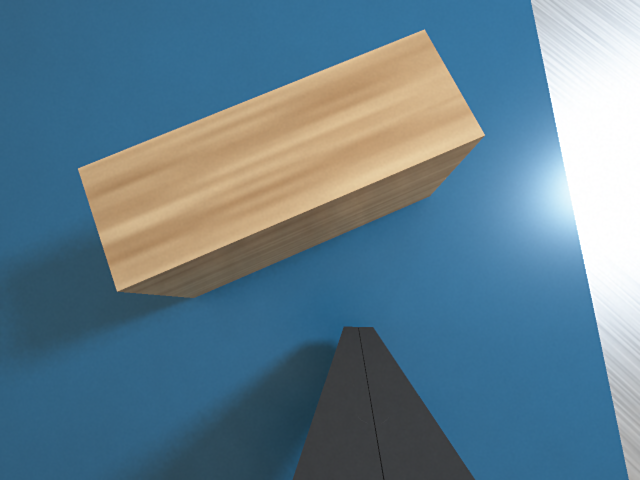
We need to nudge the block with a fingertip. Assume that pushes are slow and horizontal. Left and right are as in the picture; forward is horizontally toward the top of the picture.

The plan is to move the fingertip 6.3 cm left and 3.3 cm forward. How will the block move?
It slides, and turns clockwise by about 20° (seen from above).

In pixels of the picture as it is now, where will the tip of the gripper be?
(179, 245)
